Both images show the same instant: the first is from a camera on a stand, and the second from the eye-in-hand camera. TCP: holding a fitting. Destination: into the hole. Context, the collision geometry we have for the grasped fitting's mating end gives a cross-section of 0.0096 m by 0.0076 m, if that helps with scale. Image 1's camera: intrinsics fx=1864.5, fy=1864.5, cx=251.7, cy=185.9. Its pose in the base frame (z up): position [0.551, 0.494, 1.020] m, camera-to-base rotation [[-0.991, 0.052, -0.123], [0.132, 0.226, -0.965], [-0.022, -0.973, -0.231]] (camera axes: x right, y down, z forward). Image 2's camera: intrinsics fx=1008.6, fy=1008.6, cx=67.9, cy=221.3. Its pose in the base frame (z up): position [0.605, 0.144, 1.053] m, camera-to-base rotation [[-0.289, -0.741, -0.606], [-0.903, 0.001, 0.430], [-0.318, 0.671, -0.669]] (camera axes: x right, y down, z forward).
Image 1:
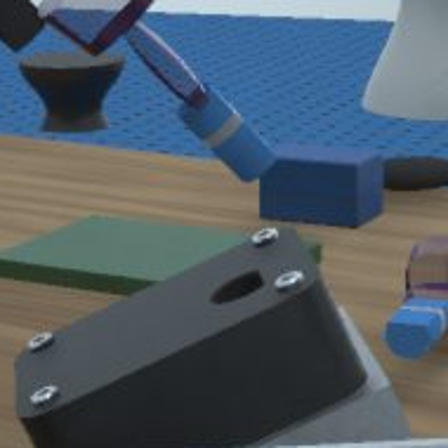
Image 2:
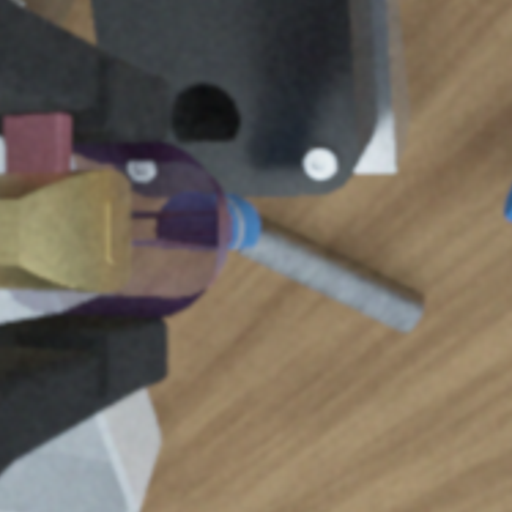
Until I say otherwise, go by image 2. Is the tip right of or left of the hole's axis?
Right
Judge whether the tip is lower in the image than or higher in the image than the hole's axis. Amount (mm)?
Lower, 11 mm
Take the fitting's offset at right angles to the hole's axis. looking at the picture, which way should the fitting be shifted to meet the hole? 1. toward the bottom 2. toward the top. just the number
2
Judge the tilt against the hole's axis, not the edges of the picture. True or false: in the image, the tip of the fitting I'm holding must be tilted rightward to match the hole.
False
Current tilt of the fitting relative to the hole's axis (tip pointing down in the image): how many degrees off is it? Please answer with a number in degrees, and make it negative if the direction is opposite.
19.1
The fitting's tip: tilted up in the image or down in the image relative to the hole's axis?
Down
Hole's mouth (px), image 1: (241, 286)
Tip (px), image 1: (263, 163)
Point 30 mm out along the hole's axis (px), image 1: (167, 129)
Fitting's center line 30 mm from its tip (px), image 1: (141, 39)
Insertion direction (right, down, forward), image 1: [0.40, 0.88, 0.26]
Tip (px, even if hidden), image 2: (228, 227)
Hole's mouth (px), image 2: (204, 119)
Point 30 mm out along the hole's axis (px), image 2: (137, 175)
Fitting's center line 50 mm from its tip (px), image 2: (79, 230)
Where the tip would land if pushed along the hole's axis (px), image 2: (255, 193)
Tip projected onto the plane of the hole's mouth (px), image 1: (300, 244)
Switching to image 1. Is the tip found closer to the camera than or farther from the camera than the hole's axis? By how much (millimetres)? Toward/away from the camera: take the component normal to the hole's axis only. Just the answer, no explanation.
Farther, 7 mm
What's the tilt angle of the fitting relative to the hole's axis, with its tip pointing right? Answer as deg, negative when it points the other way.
19.4
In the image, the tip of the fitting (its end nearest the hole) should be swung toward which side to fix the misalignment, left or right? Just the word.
left
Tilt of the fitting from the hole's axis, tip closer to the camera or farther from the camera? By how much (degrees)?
Farther, 0.8°
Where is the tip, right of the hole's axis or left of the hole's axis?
Right
